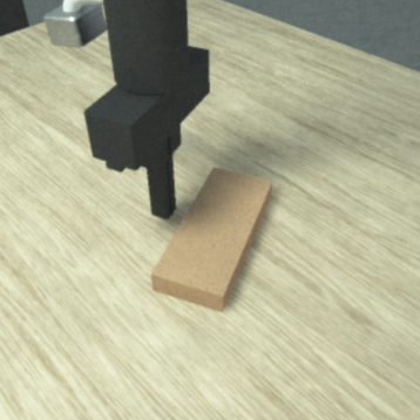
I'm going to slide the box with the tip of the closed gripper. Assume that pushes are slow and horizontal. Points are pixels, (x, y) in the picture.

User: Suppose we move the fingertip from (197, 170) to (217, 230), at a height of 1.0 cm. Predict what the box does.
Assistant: It slides, and turns clockwise by about 15° (seen from above).
